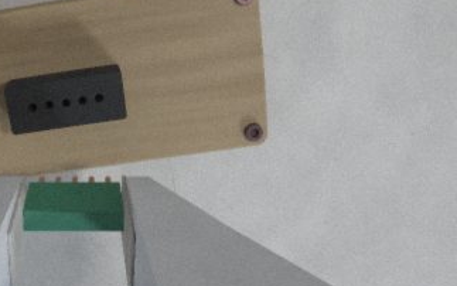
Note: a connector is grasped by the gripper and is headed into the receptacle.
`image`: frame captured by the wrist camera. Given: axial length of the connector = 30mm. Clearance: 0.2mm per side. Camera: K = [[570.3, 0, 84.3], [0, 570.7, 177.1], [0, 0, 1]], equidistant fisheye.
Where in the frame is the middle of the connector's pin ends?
[75, 179]
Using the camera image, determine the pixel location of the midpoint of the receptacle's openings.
[65, 103]
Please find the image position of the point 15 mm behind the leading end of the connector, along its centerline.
[74, 198]
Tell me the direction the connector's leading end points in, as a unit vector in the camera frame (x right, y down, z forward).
[0.00, -0.37, 0.93]
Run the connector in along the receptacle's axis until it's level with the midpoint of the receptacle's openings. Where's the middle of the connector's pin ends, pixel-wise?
[75, 174]
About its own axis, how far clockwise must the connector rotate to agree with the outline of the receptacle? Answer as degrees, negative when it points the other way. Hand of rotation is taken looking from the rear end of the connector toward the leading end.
-8
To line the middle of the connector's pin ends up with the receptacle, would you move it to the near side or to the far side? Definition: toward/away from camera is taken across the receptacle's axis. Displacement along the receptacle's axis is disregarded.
near side
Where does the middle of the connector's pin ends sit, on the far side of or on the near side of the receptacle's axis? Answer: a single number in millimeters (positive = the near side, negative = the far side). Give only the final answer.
-22.9
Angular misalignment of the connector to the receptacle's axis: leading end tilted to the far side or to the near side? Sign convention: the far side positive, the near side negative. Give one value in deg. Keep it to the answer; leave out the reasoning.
0
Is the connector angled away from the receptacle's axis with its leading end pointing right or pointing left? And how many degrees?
0 deg
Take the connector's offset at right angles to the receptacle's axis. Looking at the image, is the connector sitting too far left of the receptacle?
No
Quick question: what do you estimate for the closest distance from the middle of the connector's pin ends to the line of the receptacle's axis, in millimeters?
23.4
